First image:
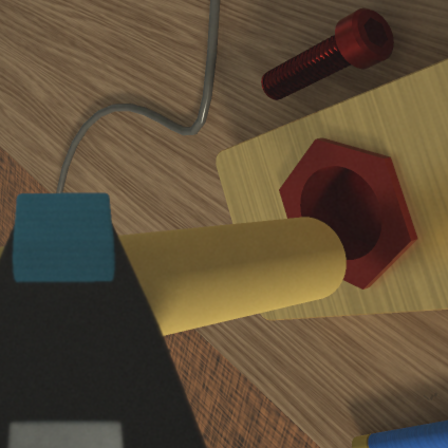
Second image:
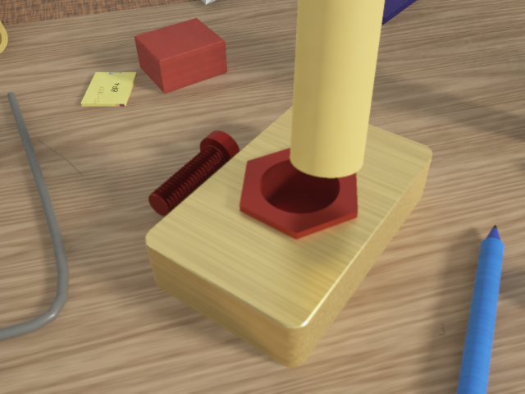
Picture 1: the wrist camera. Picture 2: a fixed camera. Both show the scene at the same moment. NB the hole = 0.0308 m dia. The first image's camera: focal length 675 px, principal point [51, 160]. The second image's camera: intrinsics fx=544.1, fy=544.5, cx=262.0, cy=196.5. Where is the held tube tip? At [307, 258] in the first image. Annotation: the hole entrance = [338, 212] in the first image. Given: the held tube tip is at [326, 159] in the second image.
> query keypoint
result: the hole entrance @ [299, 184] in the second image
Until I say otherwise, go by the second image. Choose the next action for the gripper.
Tilt the held tube's rear end 12° to the near side, pivoting on its tip. Shift the held tube 9.1 mm left and 6.0 mm to the far side. Then guide it straight in.
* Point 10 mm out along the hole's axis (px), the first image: [317, 218]
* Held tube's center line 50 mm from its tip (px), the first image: [199, 275]
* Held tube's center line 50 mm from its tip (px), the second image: [339, 12]
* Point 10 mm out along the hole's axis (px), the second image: [300, 164]
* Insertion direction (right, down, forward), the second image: [0.02, 0.72, 0.70]
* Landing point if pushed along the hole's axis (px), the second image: [323, 197]
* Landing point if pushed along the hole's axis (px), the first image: [346, 246]
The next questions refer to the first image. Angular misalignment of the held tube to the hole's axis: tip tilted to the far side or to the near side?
Far side
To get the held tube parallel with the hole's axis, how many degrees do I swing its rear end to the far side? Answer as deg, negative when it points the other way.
+11
